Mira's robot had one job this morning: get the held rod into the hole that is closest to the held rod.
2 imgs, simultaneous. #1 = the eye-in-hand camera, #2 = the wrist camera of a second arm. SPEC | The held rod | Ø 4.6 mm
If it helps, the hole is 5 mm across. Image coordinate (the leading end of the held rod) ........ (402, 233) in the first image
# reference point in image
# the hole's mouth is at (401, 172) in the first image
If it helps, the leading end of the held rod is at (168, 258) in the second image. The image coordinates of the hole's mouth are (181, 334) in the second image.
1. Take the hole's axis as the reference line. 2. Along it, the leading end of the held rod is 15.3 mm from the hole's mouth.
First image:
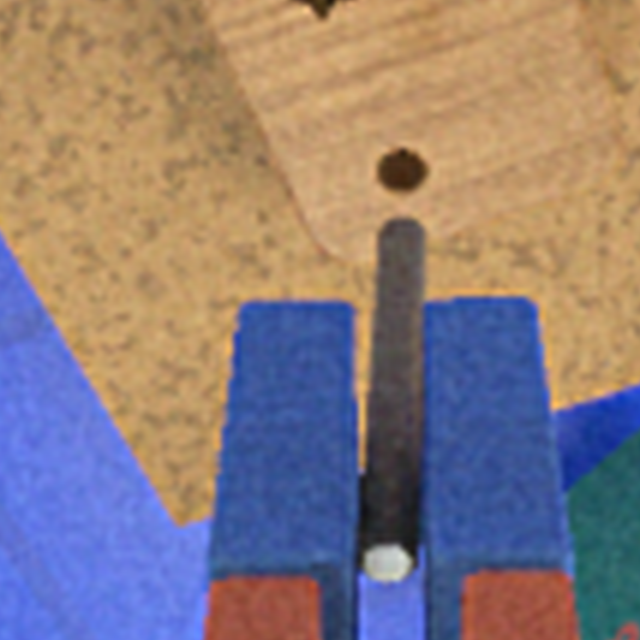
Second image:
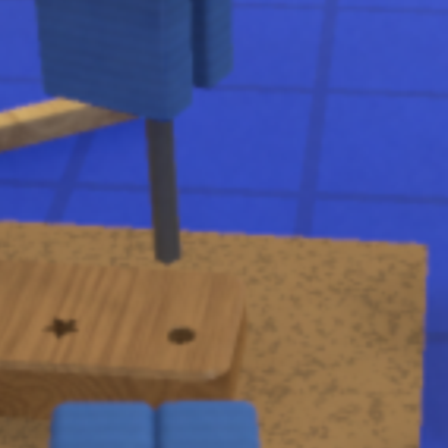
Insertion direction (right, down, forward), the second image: [0.00, 0.82, 0.58]
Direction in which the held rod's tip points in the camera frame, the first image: [-0.03, -0.52, 0.85]
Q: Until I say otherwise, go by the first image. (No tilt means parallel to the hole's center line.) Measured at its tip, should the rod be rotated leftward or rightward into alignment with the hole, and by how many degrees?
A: Leftward, 2°
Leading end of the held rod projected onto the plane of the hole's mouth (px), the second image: (171, 332)
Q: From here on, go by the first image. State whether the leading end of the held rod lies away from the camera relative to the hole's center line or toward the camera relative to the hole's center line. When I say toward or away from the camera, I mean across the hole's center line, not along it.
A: Toward
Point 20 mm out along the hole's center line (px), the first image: (403, 278)
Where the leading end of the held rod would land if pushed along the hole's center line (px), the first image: (400, 155)
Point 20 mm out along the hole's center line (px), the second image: (177, 237)
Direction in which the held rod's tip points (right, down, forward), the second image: [0.01, 0.79, 0.61]
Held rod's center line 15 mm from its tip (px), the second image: (163, 183)
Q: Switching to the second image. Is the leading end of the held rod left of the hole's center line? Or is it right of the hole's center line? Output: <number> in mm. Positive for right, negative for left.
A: -2
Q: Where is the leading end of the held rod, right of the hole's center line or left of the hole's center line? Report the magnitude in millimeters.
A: 2 mm left
